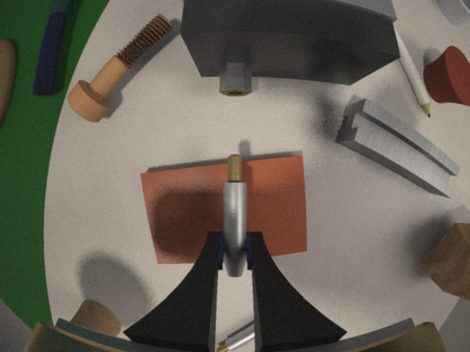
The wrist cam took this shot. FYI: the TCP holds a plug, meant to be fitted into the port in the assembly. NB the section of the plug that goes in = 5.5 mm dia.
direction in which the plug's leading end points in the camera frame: [0.00, -1.00, 0.07]
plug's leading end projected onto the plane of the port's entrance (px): (235, 92)
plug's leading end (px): (234, 155)
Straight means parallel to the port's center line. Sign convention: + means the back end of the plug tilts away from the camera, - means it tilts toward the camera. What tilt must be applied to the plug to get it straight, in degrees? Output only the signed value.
+10
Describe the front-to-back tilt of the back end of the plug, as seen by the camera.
Leaning toward the camera
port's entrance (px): (235, 92)
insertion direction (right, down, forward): [0.01, -0.99, -0.11]
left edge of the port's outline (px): (227, 92)
